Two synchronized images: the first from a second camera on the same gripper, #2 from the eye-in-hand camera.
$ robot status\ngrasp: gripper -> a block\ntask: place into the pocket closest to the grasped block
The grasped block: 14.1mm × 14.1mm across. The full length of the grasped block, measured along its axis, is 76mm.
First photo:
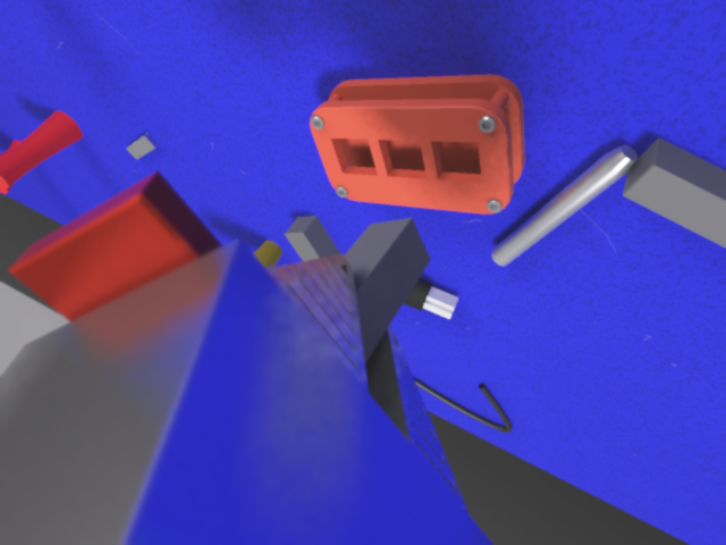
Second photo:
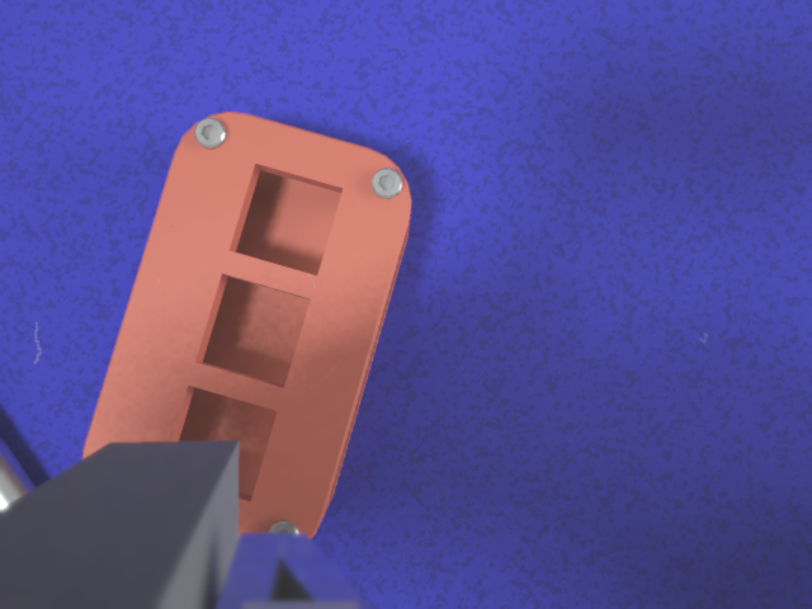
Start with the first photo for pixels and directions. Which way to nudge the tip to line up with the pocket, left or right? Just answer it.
right
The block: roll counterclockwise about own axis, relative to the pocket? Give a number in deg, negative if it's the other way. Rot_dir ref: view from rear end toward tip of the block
16.0
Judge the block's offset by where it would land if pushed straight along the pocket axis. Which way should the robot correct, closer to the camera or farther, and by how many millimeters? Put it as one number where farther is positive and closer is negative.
+5.3 mm
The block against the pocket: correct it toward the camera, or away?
away
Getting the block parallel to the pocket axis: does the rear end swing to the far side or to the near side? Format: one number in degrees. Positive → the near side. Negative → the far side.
-7.0
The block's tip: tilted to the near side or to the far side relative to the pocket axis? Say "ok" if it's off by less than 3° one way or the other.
far side
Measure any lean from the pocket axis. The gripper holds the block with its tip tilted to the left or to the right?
The tip is tilted to the right.
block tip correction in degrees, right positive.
-4.4
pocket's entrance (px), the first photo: (456, 162)
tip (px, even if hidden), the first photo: (401, 240)
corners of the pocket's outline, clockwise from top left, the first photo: (430, 141), (477, 142), (482, 183), (437, 180)
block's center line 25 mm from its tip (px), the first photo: (359, 297)
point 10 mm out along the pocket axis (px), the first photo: (446, 180)
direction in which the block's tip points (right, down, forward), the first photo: [0.48, -0.60, 0.64]
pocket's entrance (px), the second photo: (219, 443)
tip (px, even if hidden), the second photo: (175, 503)
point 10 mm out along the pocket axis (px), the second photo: (204, 450)
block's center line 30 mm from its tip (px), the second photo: (114, 593)
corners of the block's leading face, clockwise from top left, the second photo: (115, 446), (234, 443), (234, 559), (114, 563)
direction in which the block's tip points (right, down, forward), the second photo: [-0.14, 0.02, 0.99]
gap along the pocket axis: 46.0 mm
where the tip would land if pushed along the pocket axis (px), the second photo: (252, 453)
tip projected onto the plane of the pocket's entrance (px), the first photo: (454, 147)
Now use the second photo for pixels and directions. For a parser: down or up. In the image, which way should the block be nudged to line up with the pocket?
up
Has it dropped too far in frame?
Yes
